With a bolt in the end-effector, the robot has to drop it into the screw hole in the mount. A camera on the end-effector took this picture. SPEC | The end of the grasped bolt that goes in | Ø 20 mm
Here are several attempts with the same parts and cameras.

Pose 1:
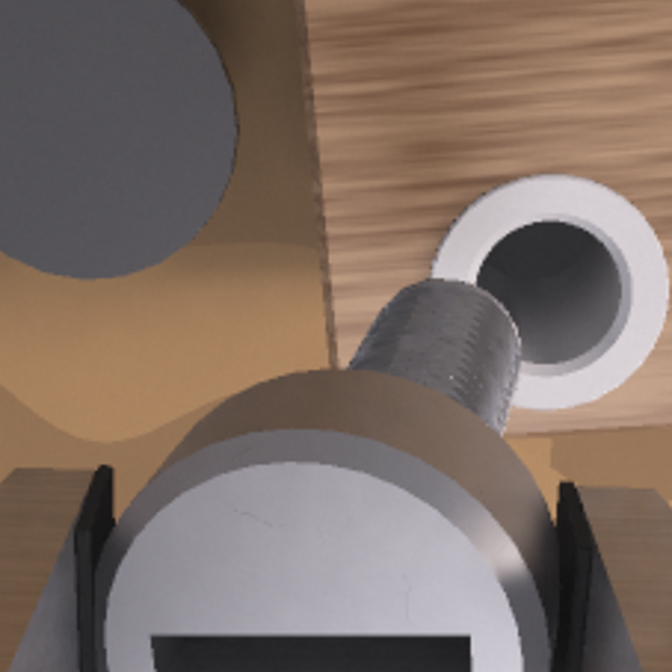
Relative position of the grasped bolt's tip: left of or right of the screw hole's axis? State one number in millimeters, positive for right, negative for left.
-14
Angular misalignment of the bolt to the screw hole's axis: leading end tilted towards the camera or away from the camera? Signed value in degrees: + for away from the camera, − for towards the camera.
+2
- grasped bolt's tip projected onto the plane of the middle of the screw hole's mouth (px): (446, 294)
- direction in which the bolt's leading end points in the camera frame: [0.16, -0.40, 0.90]
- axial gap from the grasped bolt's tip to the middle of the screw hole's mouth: 28 mm

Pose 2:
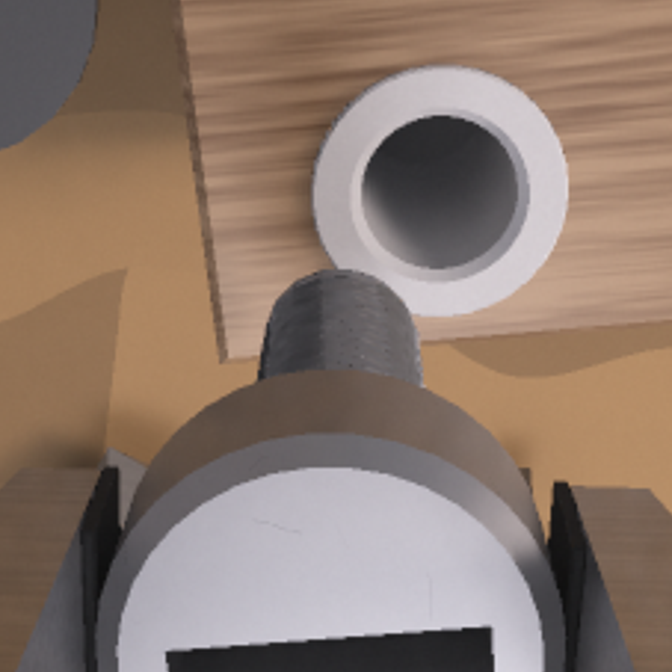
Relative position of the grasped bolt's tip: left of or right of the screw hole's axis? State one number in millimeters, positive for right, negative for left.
-15
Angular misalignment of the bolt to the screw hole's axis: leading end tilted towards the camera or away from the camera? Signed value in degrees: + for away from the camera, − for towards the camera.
+6
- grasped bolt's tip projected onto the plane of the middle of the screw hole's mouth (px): (339, 292)
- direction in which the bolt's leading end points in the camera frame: [-0.01, -0.42, 0.91]
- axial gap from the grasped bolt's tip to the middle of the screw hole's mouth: 17 mm

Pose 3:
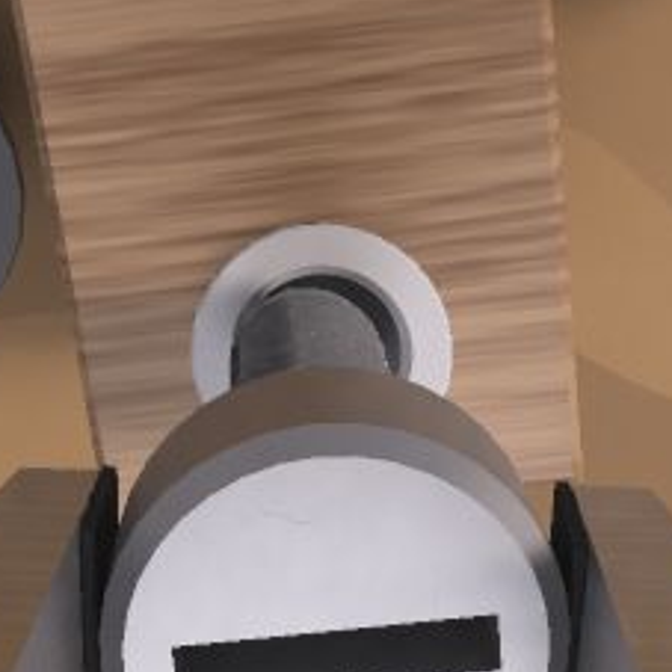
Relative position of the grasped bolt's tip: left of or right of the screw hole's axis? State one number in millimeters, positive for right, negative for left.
-2
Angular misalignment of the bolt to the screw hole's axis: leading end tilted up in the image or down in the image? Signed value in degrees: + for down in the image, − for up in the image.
0
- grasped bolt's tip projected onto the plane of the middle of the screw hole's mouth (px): (307, 352)
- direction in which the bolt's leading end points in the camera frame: [-0.07, -0.39, 0.92]
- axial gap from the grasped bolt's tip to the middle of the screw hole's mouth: 4 mm

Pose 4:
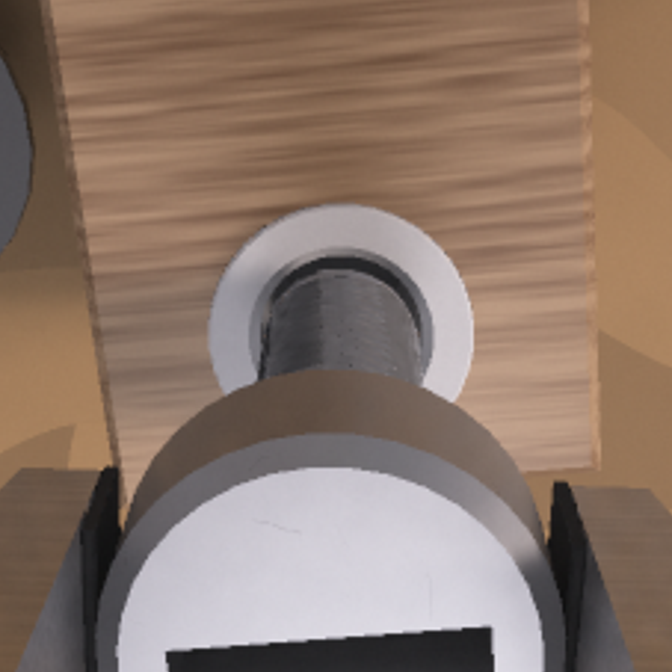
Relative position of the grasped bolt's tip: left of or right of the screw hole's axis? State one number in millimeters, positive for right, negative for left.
0
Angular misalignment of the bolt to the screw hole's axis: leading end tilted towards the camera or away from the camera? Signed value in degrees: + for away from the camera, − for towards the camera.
0
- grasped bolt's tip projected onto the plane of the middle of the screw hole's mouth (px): (341, 338)
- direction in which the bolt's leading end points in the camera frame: [-0.01, -0.42, 0.91]
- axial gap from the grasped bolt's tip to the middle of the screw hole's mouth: 2 mm

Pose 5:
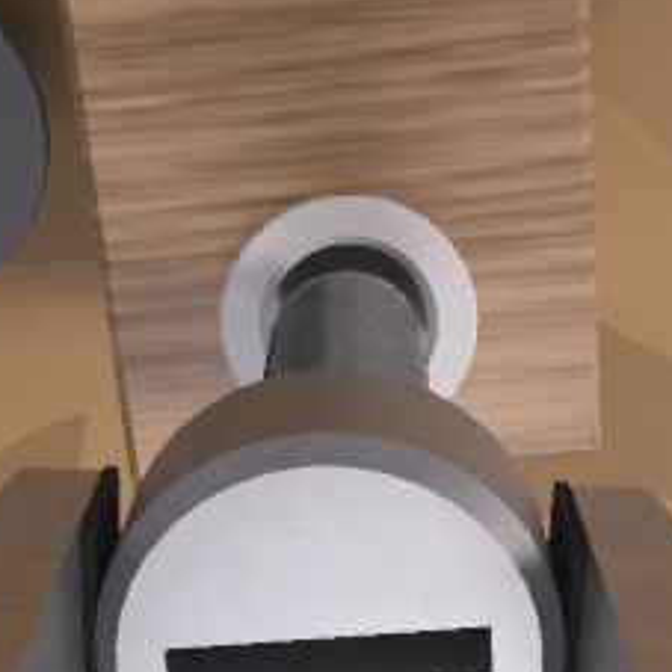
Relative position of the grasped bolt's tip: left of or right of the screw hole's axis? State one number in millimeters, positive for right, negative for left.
0
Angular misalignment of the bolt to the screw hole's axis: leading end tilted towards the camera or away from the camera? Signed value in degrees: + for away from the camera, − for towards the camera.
0
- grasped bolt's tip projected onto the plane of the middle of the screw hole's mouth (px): (348, 324)
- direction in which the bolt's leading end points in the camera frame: [0.00, -0.42, 0.91]
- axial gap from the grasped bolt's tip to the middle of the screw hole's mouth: 9 mm

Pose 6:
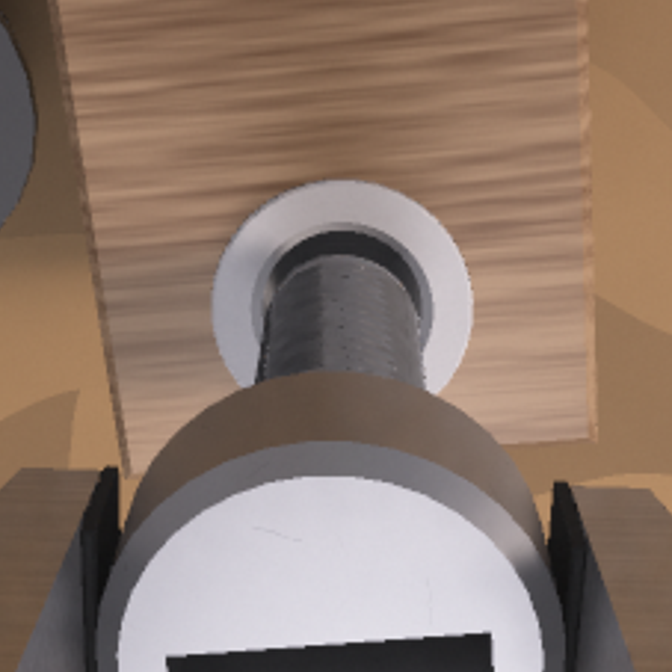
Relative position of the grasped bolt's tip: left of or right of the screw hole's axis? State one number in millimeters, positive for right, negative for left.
0
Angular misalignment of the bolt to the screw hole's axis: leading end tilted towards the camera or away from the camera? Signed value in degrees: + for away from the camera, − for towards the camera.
0
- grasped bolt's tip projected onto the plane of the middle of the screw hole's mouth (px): (342, 312)
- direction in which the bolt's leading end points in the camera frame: [-0.01, -0.45, 0.89]
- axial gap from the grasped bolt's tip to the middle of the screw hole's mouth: 6 mm

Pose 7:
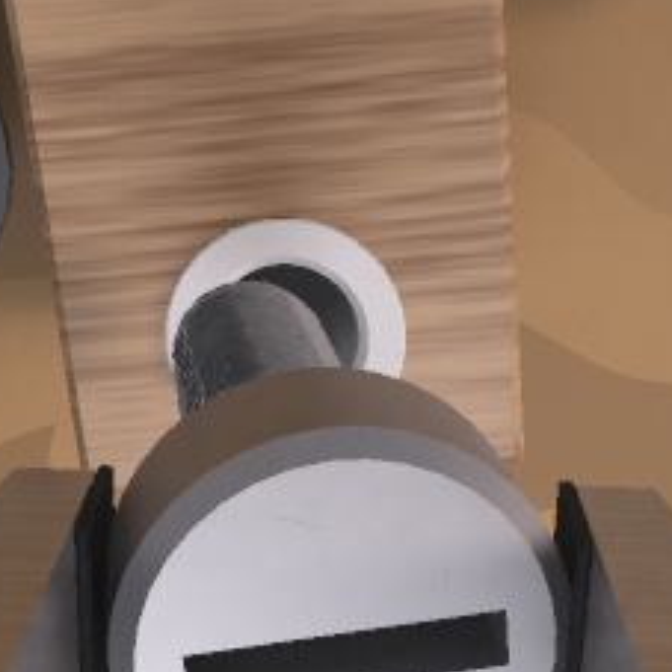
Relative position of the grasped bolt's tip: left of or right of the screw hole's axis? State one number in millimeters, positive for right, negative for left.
-4
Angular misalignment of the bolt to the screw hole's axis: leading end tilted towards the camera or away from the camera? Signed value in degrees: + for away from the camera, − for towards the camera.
+2
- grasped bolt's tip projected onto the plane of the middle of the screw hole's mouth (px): (258, 304)
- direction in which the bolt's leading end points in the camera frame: [-0.16, -0.40, 0.90]
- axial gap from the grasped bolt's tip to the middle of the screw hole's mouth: 24 mm

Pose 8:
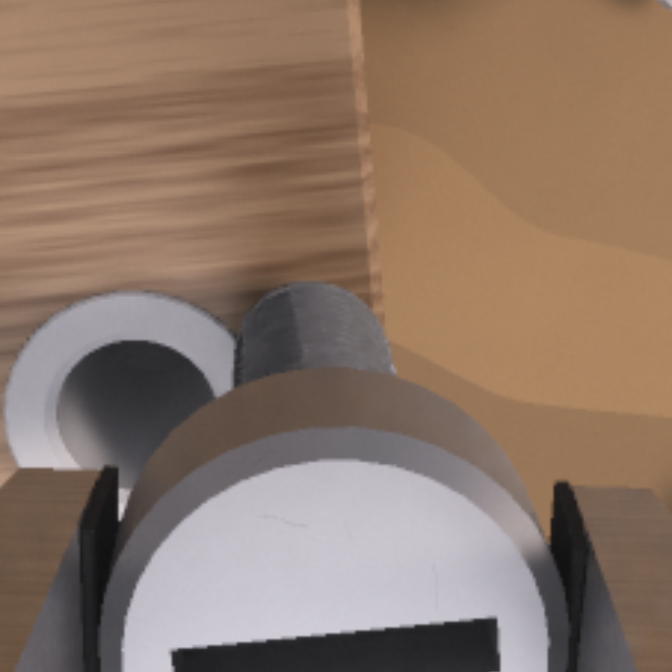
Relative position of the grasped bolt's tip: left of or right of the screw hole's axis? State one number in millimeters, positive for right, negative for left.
+22
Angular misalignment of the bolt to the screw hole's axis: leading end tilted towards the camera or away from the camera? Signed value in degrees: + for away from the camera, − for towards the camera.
+3
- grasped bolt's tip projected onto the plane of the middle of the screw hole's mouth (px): (310, 353)
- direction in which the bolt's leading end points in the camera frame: [-0.06, -0.40, 0.91]
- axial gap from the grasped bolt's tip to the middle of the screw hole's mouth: 1 mm
